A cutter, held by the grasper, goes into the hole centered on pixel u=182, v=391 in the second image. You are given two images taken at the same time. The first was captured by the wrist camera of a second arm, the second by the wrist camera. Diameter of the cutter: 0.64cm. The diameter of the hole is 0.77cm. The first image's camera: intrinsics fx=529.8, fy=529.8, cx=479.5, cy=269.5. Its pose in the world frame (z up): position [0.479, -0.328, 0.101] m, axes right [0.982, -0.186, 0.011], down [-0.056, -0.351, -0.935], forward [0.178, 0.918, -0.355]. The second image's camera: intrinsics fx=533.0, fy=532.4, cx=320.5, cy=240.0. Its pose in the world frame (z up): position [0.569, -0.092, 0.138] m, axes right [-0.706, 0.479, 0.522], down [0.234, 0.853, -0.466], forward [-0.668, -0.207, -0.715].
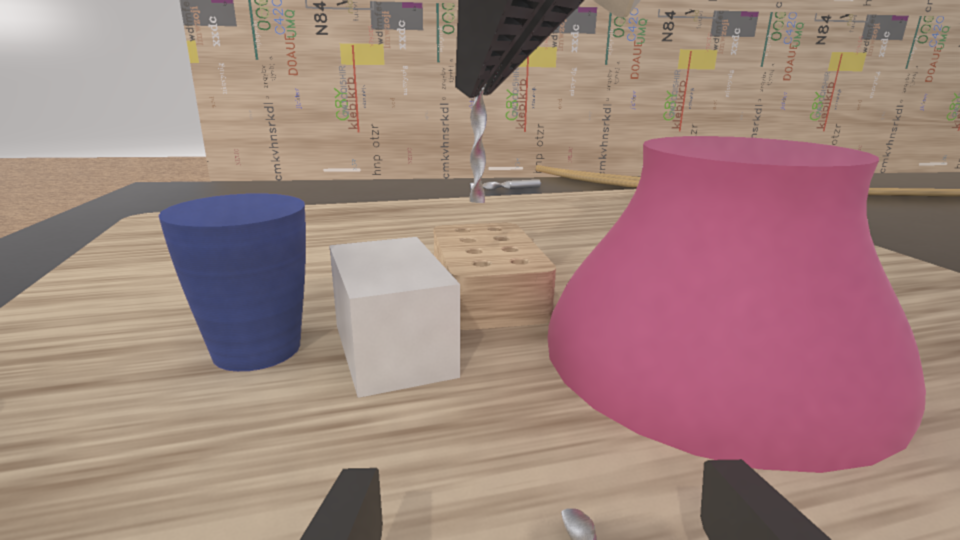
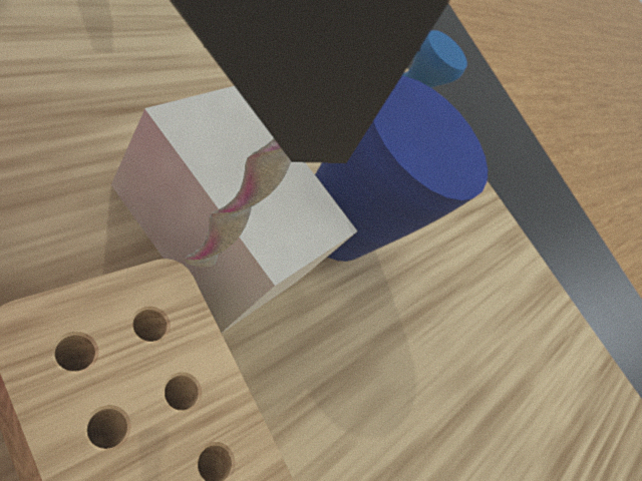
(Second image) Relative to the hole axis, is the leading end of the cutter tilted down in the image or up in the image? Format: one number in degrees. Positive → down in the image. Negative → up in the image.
+2
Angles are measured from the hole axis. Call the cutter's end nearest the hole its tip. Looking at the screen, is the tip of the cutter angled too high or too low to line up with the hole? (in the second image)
Too low
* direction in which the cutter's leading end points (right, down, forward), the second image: [-0.50, 0.51, 0.70]
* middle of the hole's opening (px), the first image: (474, 250)
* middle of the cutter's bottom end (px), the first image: (477, 201)
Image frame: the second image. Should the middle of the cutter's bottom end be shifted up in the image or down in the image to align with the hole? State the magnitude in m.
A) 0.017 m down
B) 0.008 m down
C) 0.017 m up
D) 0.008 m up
A
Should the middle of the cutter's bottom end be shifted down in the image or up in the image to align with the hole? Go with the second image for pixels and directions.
down
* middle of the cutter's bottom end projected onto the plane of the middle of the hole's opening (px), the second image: (157, 312)
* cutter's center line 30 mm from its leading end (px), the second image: (266, 166)
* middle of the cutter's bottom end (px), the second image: (200, 260)
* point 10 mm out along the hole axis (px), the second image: (198, 379)
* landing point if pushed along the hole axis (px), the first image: (476, 265)
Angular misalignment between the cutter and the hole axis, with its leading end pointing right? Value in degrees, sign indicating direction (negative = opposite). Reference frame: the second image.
+1
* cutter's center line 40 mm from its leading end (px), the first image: (478, 98)
